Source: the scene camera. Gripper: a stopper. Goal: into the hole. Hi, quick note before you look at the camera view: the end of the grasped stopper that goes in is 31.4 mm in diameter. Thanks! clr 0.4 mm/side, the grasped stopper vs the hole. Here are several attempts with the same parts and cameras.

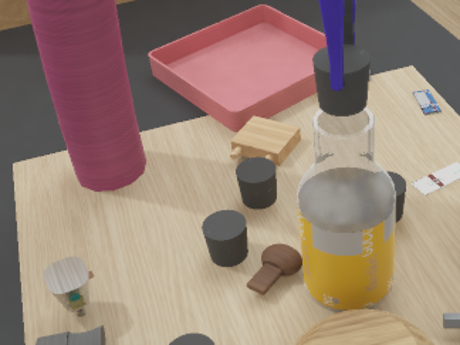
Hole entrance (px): (343, 119)
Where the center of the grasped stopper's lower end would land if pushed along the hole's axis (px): (343, 119)
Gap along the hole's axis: 12.6 mm

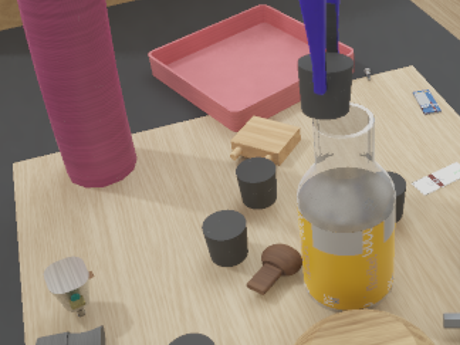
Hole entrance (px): (343, 119)
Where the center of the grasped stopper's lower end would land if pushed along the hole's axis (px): (325, 119)
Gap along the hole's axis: 7.3 mm

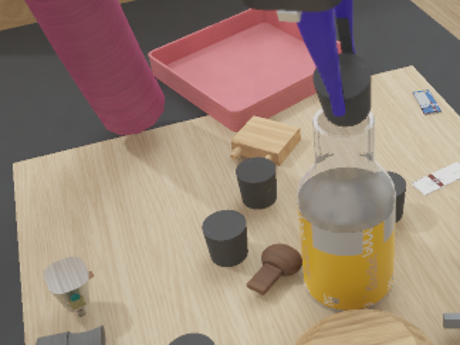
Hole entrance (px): (343, 119)
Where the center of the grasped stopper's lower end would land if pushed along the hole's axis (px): (347, 119)
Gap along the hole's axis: 9.6 mm
